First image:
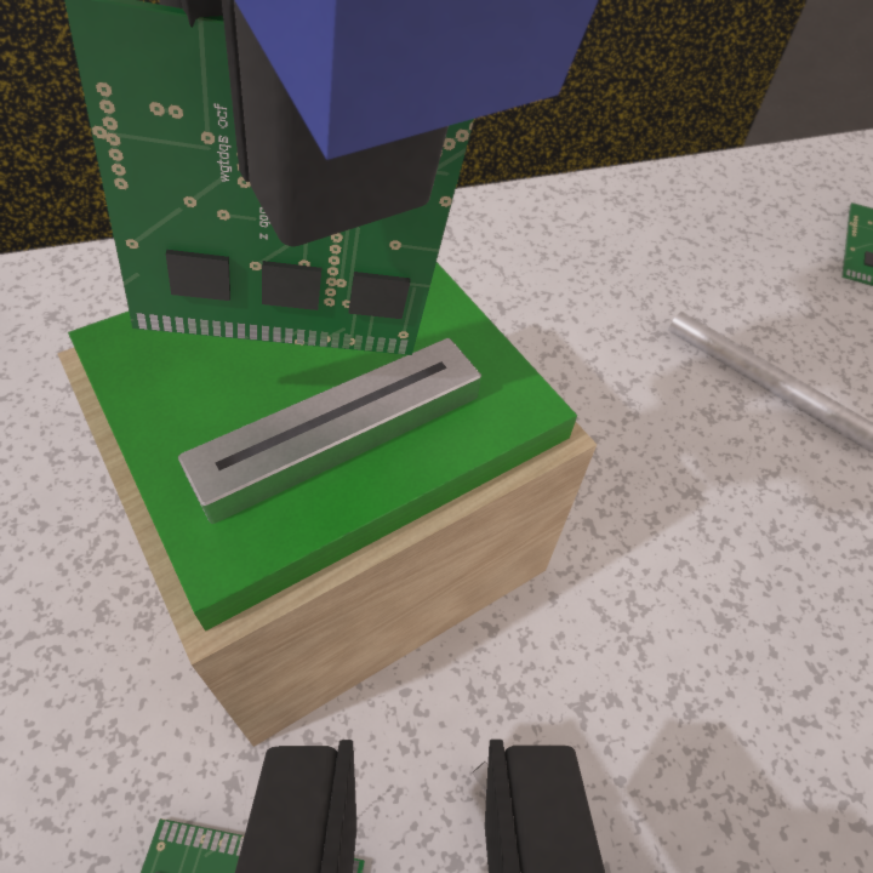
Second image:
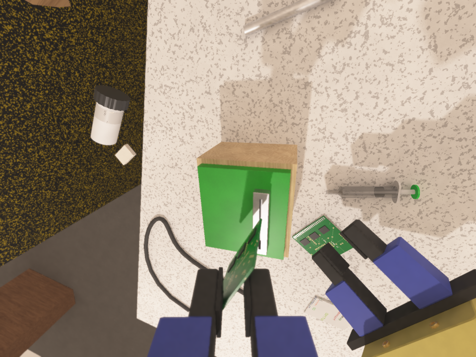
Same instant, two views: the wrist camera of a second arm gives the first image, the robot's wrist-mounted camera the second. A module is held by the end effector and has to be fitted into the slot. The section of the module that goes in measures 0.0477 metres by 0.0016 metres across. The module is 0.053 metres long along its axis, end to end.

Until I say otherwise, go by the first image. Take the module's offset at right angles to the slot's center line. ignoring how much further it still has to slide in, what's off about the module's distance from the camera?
it's too far
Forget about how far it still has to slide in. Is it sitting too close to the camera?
No
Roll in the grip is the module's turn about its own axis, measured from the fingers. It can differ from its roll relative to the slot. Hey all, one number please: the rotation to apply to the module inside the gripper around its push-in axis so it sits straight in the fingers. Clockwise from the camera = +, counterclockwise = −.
-29°
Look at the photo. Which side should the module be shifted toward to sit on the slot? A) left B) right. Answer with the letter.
B
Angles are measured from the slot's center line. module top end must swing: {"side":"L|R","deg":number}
{"side":"L","deg":9}
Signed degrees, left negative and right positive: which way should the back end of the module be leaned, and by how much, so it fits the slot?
-9°
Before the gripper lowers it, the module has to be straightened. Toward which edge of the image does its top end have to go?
Left
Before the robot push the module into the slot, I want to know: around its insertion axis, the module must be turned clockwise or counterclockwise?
Counterclockwise
